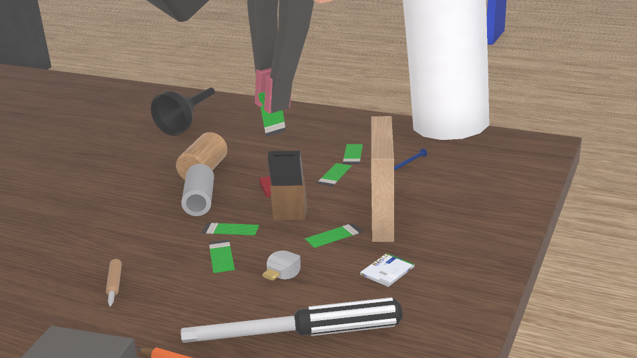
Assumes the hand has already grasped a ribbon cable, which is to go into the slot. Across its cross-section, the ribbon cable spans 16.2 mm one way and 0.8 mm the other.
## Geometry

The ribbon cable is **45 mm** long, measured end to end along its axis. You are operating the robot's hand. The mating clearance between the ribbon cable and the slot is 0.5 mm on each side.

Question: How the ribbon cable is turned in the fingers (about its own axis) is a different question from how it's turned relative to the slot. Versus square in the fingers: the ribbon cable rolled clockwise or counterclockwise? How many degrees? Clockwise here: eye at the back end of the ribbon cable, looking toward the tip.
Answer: 21 degrees clockwise
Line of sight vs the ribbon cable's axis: 45 degrees
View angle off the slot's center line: 47 degrees
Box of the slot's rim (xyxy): [273, 154, 294, 156]
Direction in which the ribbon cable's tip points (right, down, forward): [0.08, 0.66, 0.75]

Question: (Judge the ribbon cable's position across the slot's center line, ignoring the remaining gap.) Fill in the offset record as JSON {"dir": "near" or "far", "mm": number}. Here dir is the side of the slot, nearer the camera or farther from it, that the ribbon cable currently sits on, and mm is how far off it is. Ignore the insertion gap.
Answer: {"dir": "far", "mm": 3.3}

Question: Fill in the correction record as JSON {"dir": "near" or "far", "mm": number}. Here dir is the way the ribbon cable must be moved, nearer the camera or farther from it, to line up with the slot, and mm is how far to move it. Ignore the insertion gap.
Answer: {"dir": "near", "mm": 3.3}
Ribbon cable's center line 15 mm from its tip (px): (273, 119)

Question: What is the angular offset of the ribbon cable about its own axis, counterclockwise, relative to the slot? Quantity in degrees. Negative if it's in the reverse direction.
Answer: 21

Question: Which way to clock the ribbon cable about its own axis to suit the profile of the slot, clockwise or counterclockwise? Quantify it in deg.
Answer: 21 degrees clockwise
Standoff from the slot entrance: 21.1 mm
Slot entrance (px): (284, 155)
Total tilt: 4 degrees
